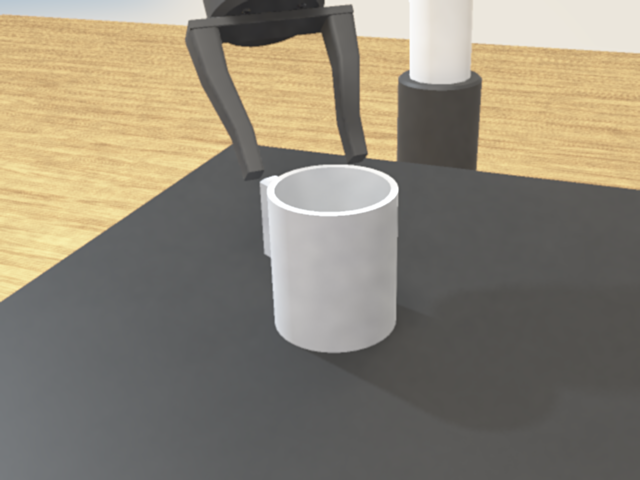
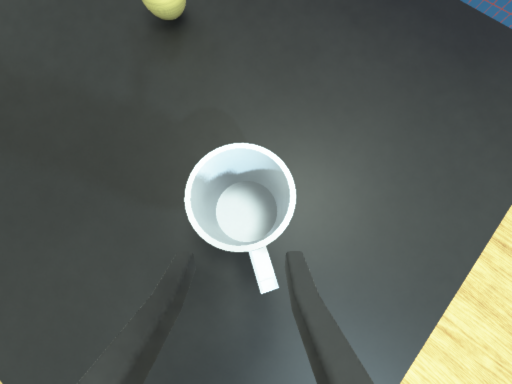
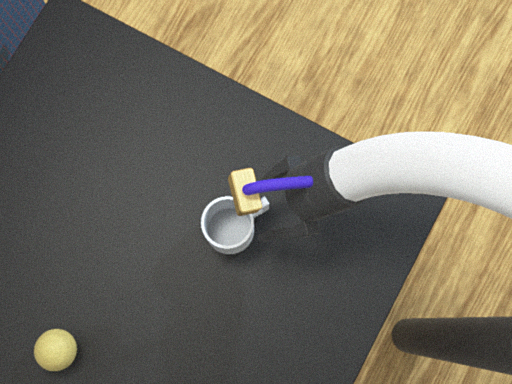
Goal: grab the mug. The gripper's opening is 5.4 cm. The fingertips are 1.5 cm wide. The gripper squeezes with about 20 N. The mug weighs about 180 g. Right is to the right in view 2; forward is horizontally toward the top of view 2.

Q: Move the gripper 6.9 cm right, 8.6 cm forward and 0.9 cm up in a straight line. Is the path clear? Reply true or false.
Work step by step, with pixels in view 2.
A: Path of the gripper's tip: (239, 260) to (346, 123)
Height above the table: 8.0 cm to 8.9 cm
After 1.3 cm, a finger hits the mug at (208, 241).
Answer: false
